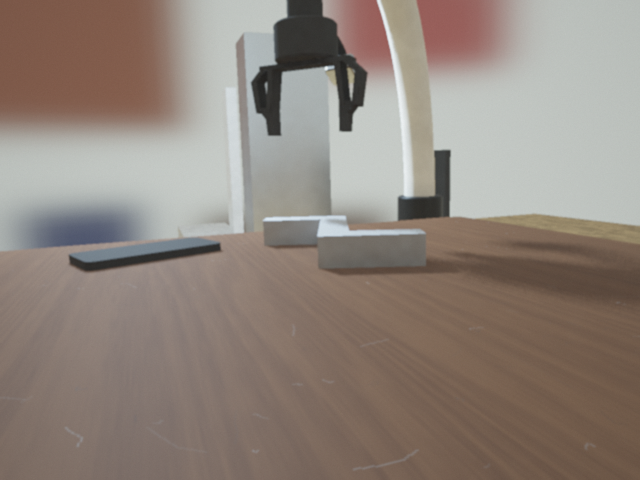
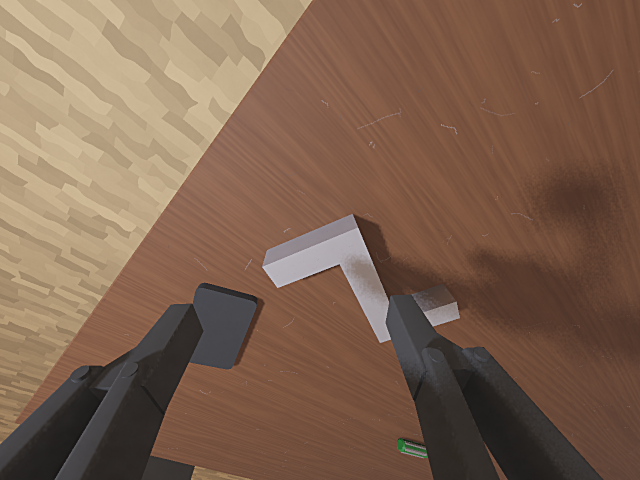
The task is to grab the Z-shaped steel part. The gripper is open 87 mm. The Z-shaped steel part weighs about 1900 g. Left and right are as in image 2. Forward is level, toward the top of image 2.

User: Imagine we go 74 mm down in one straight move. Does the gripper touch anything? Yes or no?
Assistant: No
